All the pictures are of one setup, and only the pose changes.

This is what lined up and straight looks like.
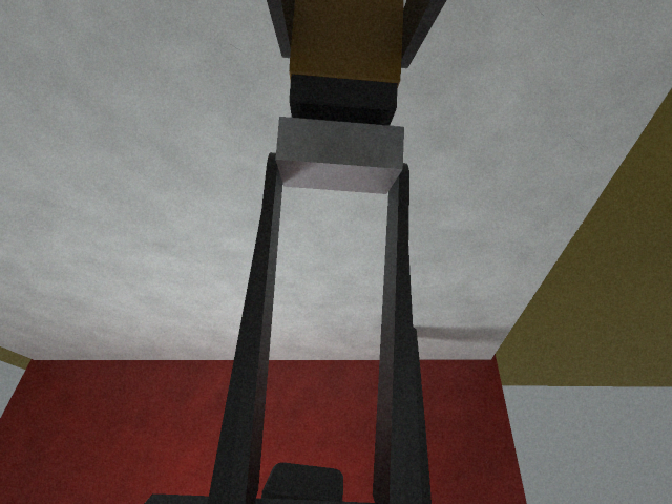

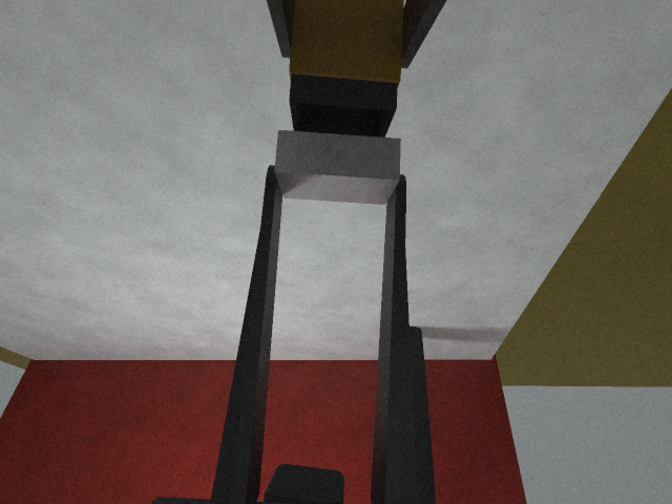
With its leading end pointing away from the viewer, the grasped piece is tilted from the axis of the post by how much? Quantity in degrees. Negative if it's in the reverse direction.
2
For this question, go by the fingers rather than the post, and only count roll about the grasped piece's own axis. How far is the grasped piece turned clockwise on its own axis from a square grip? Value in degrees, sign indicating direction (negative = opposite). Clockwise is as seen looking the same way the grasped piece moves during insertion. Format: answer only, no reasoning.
0
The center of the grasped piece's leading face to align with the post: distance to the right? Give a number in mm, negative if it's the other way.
0.3
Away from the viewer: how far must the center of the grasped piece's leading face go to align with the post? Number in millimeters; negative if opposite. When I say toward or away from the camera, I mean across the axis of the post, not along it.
-2.9
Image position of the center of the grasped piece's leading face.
(338, 151)
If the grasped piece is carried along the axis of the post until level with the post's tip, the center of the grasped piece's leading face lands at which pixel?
(339, 125)

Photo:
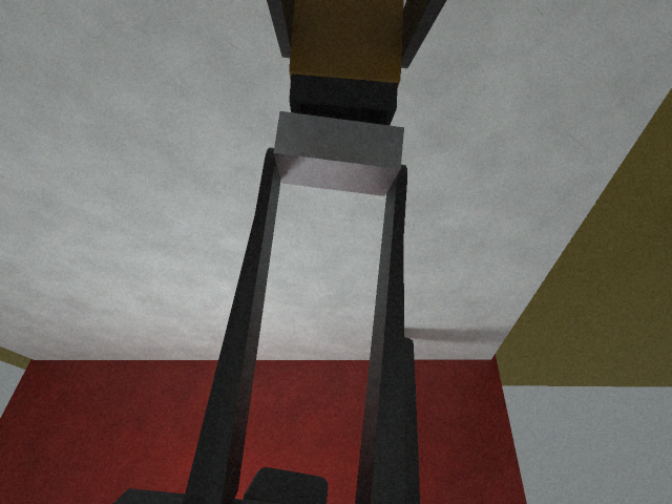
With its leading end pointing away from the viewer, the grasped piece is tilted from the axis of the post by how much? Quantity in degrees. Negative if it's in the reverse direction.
2
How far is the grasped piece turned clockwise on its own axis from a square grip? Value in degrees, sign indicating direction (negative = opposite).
0
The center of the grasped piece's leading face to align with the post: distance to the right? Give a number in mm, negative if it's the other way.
0.0
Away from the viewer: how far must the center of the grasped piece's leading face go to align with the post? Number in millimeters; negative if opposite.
0.1
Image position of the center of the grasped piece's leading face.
(339, 138)
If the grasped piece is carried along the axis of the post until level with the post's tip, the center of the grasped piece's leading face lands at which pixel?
(341, 121)

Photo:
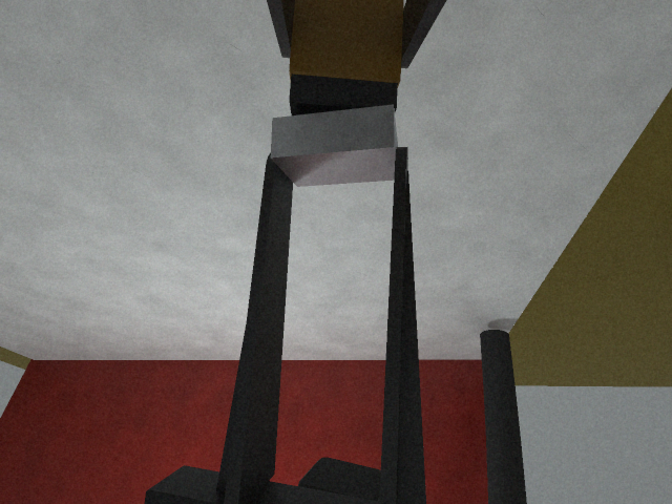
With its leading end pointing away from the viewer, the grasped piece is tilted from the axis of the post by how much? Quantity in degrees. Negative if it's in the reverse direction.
2
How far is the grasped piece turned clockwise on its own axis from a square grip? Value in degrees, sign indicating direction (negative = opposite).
0
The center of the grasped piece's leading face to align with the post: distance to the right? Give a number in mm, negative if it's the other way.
0.3
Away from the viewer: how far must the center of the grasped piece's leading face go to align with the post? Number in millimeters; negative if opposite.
-0.3
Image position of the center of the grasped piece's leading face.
(339, 131)
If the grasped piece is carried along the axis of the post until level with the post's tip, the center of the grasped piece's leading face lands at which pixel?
(340, 121)

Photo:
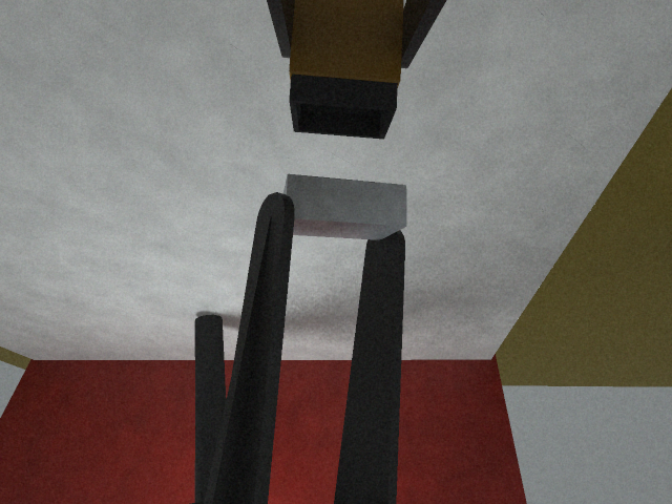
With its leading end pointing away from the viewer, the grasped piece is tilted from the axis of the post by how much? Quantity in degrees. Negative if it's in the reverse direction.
1
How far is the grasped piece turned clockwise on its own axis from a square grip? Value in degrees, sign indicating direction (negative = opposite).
-27
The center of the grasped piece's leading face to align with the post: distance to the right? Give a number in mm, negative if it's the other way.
-1.2
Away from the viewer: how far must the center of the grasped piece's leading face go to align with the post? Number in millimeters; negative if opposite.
-5.0
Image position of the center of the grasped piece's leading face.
(339, 191)
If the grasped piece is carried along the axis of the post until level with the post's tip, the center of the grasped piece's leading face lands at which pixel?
(343, 128)

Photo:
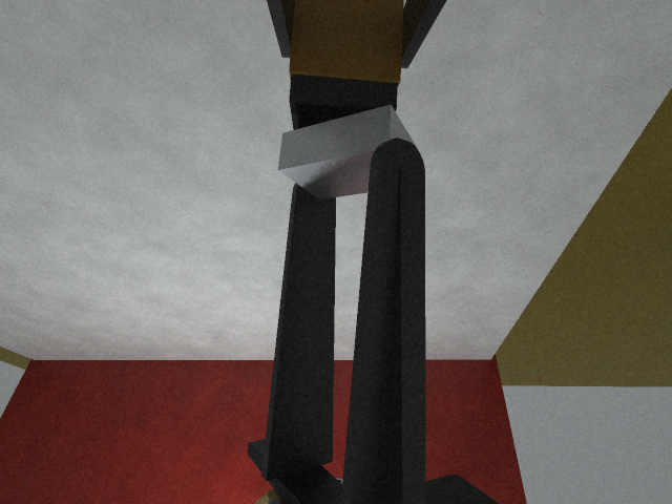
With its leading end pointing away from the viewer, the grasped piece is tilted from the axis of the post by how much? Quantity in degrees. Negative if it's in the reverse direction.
6
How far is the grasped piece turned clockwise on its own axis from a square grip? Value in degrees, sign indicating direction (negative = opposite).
26
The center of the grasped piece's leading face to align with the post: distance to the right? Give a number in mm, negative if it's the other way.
-4.1
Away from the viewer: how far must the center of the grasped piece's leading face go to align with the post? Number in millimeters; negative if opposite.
0.7
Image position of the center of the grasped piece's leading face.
(351, 140)
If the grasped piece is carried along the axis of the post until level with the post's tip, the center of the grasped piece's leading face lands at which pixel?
(352, 121)
